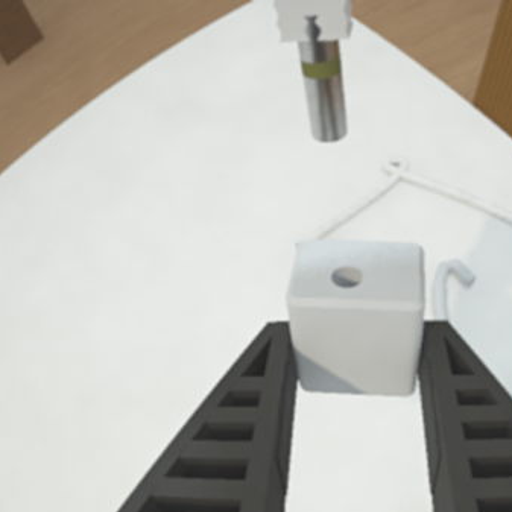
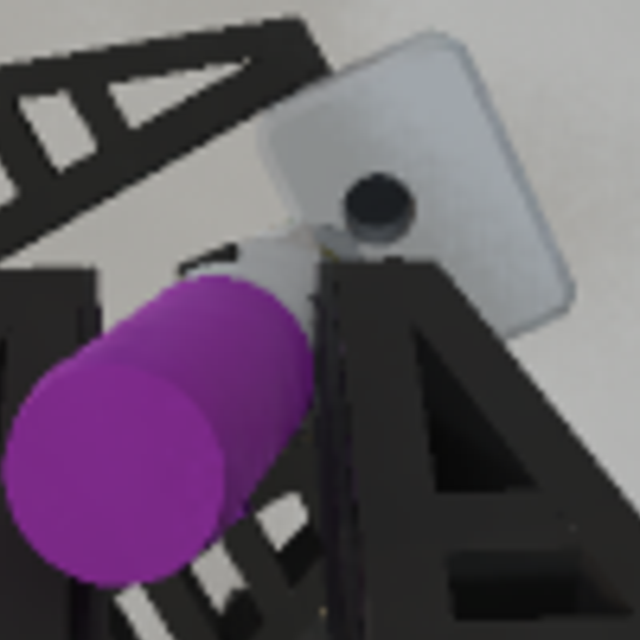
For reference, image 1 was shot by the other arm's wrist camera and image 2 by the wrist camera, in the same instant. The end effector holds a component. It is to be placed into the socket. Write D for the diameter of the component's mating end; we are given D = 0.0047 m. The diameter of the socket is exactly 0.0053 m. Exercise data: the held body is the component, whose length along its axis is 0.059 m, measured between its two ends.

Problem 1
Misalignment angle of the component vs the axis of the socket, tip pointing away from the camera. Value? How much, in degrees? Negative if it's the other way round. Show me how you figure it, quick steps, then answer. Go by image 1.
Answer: Tip at [329, 133]
10 mm back along its center line: [321, 63]
If it were straight, that would be at [326, 59]
The difference has a component of 2.9 px towards the camera
At about 2.71 px/mm, that's 2.9 / 2.71 = 1.1 mm
Its tail end leans asin(1.1 / 10) = 6° that way, so its tip points away from the camera
So: 6

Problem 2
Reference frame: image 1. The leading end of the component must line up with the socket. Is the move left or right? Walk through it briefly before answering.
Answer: Tip at [329, 133], socket at [347, 276]
Gap along the axis ≈ 27.9 mm
Pushed straight in, it lands at [338, 291]
Its miss has a component of 9.5 px left
Scale that way ≈ 6.2 px/mm
Offset = 9.5 / 6.2 = 1.5 mm
So: Right

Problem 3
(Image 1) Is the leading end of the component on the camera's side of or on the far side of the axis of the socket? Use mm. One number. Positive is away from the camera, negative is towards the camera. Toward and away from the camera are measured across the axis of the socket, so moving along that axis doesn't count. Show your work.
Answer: Tip at [329, 133], socket at [347, 276]
Gap along the axis ≈ 27.9 mm
Pushed straight in, it lands at [338, 291]
Its miss has a component of 14.3 px towards the camera
Scale that way ≈ 4.21 px/mm
Offset = 14.3 / 4.21 = 3.4 mm
So: -3.4

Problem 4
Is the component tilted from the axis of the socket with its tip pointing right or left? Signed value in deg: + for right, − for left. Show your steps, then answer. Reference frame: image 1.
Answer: Tip at [329, 133]
10 mm back along its center line: [321, 63]
If it were straight, that would be at [326, 59]
The difference has a component of 5.0 px left
At about 8.73 px/mm, that's 5.0 / 8.73 = 0.6 mm
Its tail end leans asin(0.6 / 10) = 3° that way, so its tip points right
So: 3
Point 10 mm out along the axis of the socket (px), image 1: [345, 228]
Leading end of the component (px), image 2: [325, 262]
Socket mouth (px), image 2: [379, 210]
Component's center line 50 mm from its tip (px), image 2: [162, 427]
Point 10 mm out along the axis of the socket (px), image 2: [381, 224]
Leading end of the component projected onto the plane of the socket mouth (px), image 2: [327, 216]

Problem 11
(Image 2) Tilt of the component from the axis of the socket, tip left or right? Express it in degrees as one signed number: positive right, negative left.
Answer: 7

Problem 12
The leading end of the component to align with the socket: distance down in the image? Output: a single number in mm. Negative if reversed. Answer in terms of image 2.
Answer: -0.5
